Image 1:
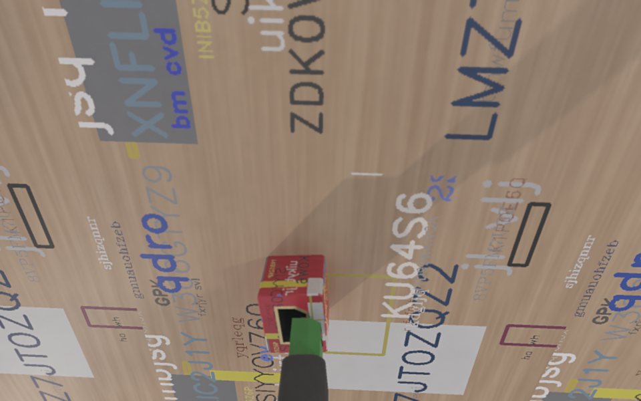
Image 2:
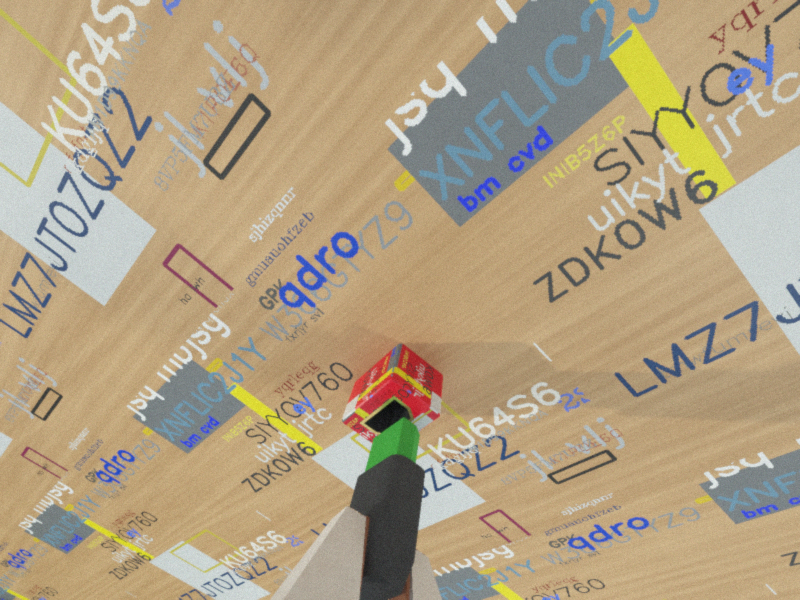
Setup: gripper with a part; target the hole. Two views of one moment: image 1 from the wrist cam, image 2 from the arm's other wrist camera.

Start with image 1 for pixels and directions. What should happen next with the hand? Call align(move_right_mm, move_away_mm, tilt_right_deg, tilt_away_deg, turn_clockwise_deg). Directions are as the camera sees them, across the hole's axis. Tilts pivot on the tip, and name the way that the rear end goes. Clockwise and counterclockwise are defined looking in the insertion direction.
align(-4.5, 0.4, -1, -2, 0)
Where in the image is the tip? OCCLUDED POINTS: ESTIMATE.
[308, 333]
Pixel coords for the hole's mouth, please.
[293, 325]
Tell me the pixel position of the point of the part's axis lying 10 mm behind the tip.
[306, 363]
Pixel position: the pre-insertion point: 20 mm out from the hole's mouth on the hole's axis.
[286, 386]
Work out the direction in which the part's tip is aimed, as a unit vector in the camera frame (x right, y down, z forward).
[0.03, -0.57, 0.82]
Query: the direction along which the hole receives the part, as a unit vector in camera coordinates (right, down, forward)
[0.04, -0.53, 0.84]
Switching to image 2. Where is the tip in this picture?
[398, 434]
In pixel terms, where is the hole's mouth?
[389, 419]
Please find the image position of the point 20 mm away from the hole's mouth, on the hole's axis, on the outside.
[376, 477]
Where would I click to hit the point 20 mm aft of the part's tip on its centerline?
[386, 497]
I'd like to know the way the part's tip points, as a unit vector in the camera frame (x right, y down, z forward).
[0.16, -0.53, 0.83]
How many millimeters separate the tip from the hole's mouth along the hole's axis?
2.7 mm
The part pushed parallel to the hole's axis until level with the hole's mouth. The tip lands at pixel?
[400, 427]
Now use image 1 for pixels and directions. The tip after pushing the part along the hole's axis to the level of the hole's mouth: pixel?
[309, 326]
